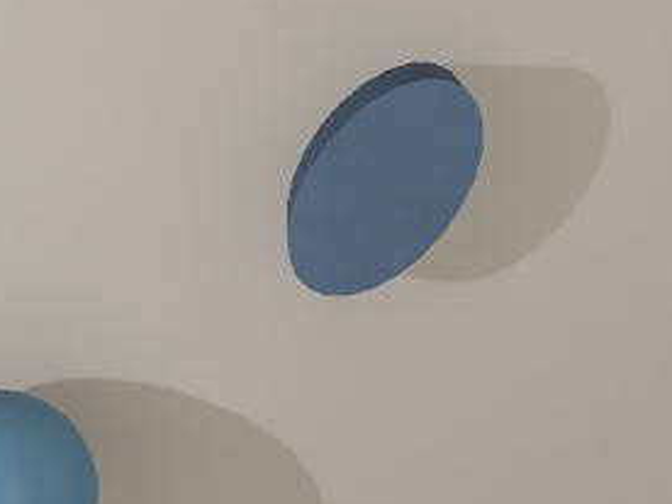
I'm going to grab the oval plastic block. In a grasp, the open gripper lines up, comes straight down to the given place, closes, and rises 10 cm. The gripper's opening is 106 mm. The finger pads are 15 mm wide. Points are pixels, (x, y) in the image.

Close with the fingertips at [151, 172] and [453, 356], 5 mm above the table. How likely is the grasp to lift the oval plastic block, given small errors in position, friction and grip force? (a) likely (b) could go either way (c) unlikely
b
